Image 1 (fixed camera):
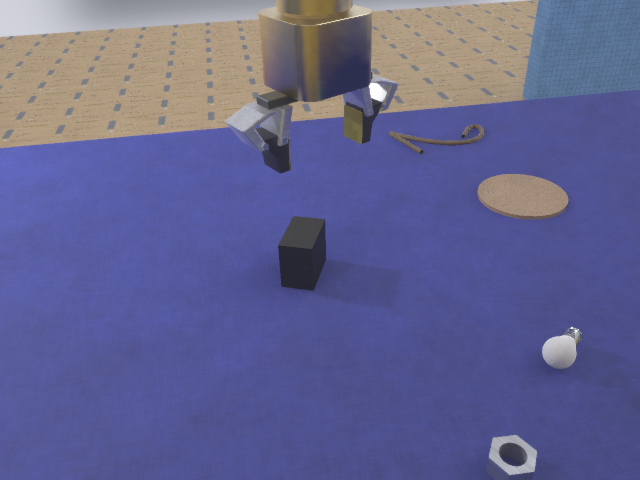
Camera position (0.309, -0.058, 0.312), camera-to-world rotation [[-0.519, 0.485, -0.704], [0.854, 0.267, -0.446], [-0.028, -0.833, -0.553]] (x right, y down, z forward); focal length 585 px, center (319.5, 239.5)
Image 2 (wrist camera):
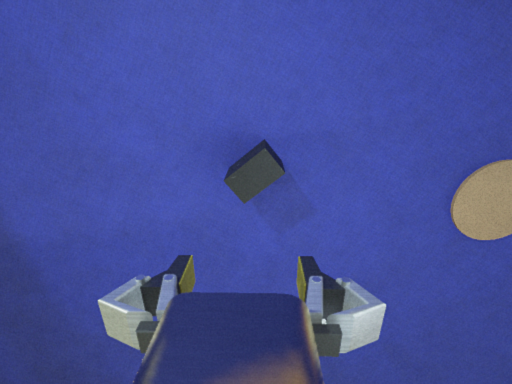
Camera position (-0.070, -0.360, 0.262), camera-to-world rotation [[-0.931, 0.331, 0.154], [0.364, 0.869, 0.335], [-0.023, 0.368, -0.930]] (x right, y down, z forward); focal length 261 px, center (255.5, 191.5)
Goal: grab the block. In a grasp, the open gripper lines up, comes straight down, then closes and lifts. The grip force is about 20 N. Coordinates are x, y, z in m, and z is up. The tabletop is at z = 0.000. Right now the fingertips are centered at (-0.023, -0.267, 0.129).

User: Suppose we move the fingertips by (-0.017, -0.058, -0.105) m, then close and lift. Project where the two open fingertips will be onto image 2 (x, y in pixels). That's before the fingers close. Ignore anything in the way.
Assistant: (210, 140) and (280, 140)

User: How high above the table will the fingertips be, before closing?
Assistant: 0.024 m

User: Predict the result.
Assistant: It slips out as the fingers close.
